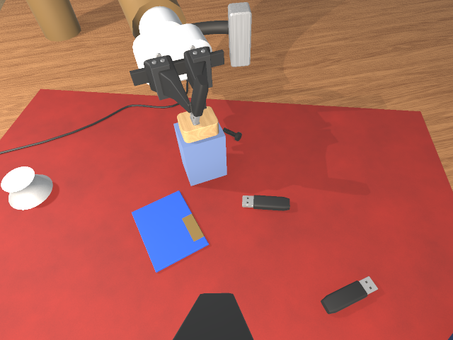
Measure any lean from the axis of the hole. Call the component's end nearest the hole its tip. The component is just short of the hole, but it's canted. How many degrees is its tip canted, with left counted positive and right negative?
+13.4°

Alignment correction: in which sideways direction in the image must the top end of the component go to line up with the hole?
Left

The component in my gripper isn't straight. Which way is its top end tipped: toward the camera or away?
Toward the camera.

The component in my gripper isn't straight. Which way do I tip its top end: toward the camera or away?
Away from the camera.
